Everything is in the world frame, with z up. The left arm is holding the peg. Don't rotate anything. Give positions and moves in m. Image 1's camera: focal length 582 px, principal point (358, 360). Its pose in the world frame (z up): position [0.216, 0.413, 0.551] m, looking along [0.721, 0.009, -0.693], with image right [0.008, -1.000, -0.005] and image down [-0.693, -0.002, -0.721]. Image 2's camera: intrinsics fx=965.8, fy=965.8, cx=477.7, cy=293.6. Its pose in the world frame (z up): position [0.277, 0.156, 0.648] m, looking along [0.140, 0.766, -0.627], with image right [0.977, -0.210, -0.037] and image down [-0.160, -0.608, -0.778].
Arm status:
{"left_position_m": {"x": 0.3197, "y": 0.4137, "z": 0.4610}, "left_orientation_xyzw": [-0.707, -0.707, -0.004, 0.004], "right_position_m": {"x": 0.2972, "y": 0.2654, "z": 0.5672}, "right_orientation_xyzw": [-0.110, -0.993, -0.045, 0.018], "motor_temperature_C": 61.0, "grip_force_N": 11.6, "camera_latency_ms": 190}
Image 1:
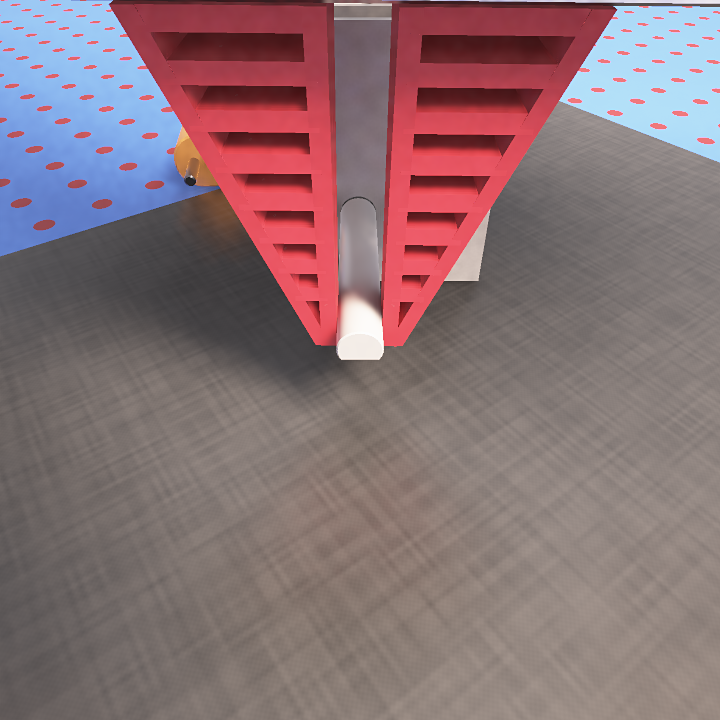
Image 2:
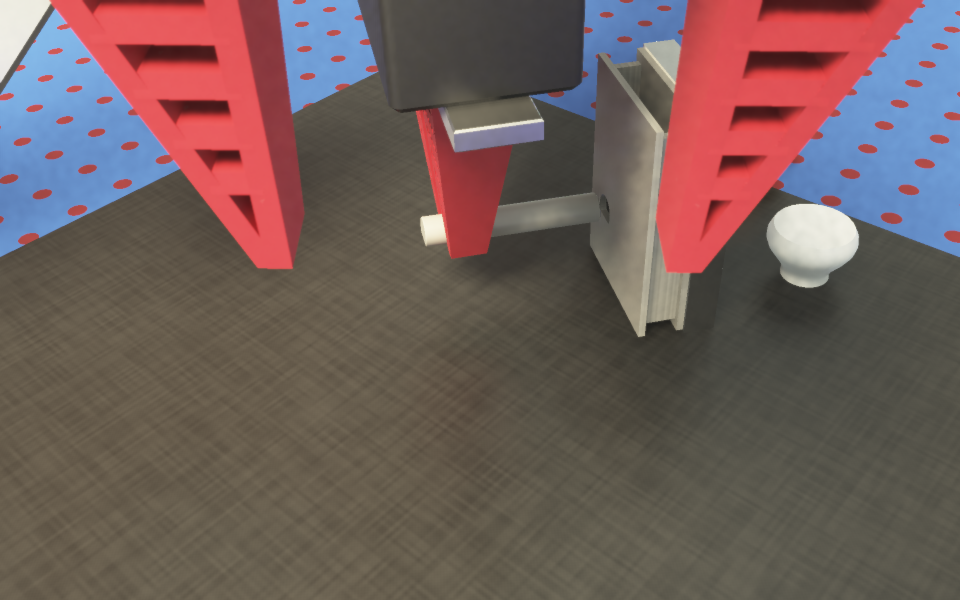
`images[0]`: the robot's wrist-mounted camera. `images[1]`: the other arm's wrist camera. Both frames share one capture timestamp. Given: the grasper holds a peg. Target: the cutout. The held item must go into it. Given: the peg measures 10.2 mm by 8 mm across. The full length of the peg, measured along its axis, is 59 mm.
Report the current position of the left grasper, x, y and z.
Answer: {"x": 0.3197, "y": 0.4137, "z": 0.4610}

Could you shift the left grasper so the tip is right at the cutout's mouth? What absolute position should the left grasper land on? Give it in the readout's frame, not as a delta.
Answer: {"x": 0.3229, "y": 0.4137, "z": 0.4595}

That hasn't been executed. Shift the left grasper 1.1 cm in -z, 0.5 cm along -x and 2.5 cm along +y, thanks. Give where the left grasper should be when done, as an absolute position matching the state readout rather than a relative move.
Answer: {"x": 0.3147, "y": 0.4387, "z": 0.4500}
